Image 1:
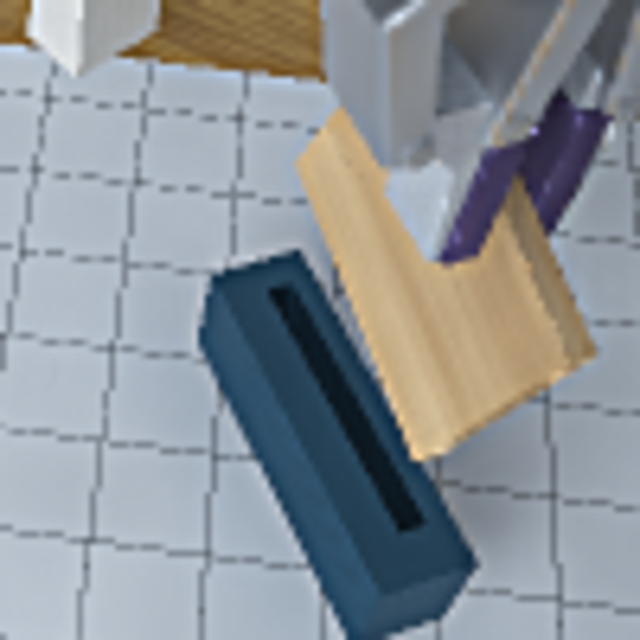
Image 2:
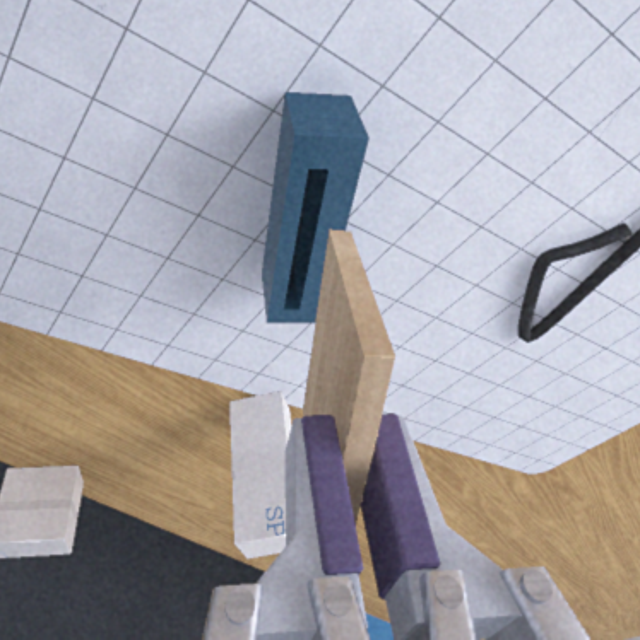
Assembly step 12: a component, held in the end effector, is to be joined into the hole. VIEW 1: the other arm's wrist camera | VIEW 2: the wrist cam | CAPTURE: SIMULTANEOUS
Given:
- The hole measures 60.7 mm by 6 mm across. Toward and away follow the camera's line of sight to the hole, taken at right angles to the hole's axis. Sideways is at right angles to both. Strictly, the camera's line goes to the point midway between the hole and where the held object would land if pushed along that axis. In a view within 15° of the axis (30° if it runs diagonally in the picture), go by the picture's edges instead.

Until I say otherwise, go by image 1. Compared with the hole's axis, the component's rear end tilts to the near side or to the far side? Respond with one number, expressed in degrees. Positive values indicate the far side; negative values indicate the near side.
-8
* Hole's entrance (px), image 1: (343, 401)
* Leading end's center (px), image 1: (366, 306)
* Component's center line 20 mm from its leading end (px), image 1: (414, 261)
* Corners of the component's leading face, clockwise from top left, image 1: (294, 163), (320, 158), (441, 455), (414, 463)
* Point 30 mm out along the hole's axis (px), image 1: (377, 314)
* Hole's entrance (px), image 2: (303, 247)
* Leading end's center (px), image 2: (324, 327)
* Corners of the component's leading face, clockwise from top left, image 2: (329, 229), (351, 231), (320, 409), (302, 408)
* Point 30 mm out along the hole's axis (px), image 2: (317, 319)
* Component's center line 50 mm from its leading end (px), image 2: (352, 477)
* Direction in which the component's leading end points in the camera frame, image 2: [-0.01, -0.43, 0.90]
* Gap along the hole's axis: 31.5 mm
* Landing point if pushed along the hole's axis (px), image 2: (309, 250)
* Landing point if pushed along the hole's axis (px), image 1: (331, 399)
